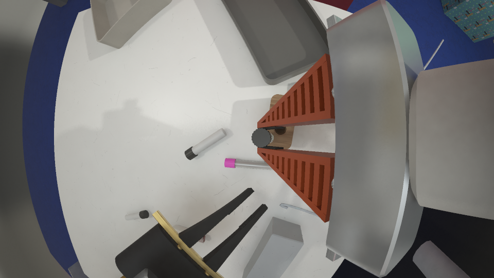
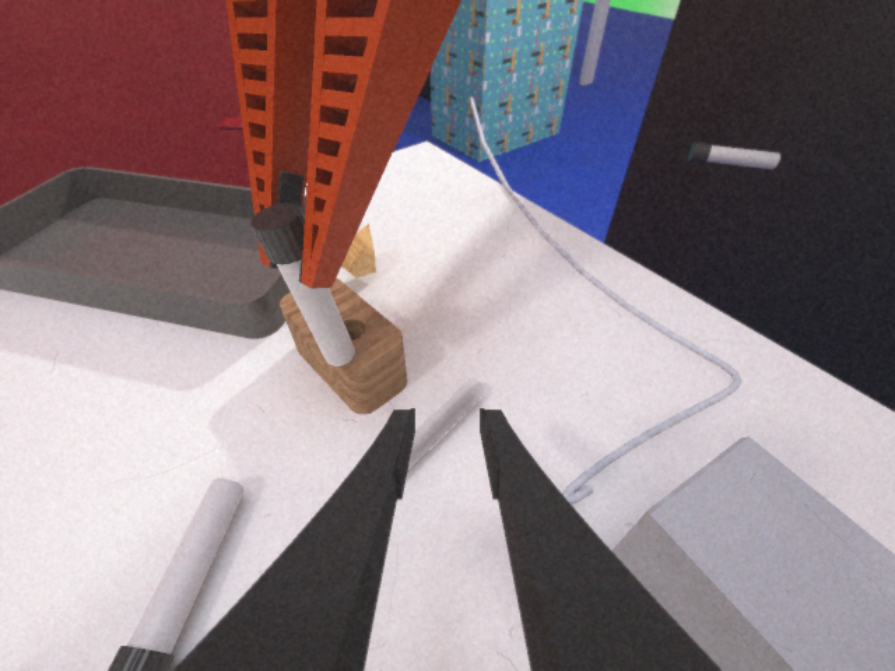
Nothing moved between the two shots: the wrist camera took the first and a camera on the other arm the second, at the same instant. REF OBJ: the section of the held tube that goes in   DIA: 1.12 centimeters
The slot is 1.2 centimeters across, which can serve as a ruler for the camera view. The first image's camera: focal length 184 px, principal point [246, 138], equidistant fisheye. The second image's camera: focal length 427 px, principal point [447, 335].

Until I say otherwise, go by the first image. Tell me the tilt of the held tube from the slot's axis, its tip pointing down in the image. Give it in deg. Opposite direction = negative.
6.2
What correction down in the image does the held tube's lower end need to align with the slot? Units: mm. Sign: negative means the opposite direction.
-9
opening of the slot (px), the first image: [280, 129]
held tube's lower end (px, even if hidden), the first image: [268, 137]
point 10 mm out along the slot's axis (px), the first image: [280, 129]
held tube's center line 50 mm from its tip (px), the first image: [262, 137]
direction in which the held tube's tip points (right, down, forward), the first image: [0.21, -0.01, 0.98]
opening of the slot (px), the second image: [349, 327]
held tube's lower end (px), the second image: [341, 355]
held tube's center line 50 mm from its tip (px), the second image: [287, 241]
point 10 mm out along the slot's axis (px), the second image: [345, 309]
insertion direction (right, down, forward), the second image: [0.00, 0.68, 0.73]
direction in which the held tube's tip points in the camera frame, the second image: [0.13, 0.69, 0.71]
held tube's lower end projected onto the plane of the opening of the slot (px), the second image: [341, 357]
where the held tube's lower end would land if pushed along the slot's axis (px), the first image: [268, 137]
